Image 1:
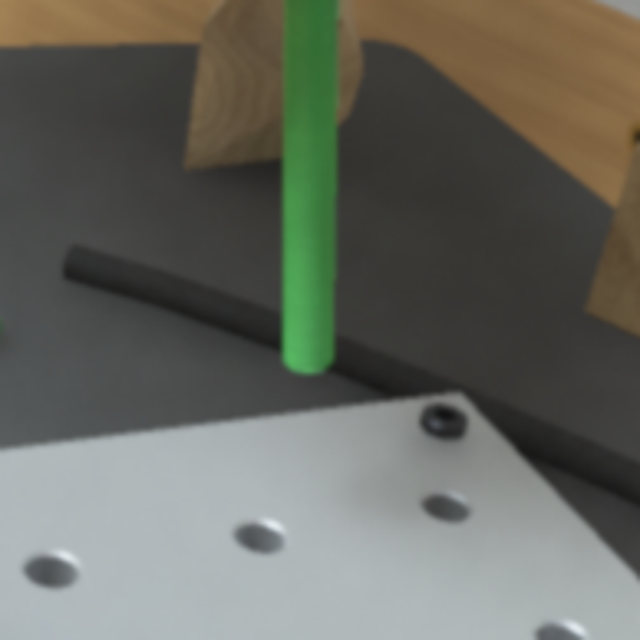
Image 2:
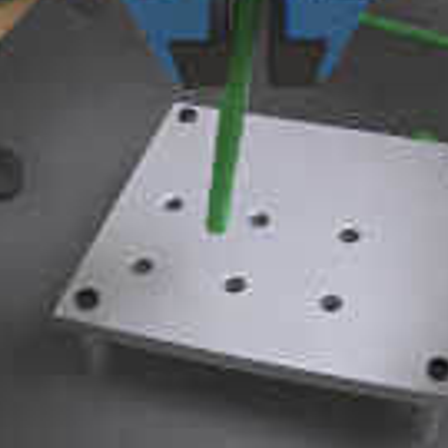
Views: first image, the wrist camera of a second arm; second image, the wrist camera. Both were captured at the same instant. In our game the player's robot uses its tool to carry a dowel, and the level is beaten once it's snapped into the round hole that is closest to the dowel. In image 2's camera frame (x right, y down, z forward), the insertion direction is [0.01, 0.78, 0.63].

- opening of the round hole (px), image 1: [260, 536]
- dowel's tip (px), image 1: [308, 362]
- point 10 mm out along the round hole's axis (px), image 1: [279, 445]
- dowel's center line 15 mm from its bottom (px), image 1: [309, 205]
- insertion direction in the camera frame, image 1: [-0.17, 0.82, 0.55]
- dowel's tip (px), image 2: [216, 227]
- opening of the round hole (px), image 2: [233, 283]
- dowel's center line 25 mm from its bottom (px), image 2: [229, 132]
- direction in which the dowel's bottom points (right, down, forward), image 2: [-0.12, 0.70, 0.71]
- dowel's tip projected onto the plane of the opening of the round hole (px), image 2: [219, 288]
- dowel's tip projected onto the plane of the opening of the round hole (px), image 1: [275, 519]
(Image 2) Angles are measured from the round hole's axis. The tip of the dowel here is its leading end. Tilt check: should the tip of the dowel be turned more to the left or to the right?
right
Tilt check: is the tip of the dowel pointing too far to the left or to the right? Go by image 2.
left
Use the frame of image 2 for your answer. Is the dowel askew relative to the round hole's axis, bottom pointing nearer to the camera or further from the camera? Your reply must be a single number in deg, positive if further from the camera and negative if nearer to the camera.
7
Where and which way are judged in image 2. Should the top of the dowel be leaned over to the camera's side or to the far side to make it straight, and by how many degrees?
To the far side, 7 degrees.
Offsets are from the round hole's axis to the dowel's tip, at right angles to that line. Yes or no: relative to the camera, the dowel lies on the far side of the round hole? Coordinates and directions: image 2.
No
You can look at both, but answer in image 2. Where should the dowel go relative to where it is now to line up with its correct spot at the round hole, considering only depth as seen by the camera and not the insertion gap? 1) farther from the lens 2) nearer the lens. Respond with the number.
1
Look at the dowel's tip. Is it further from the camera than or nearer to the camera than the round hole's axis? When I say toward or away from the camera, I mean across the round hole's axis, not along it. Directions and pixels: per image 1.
further
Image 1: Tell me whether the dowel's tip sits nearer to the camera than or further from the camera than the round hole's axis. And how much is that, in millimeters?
further, 3.1 mm
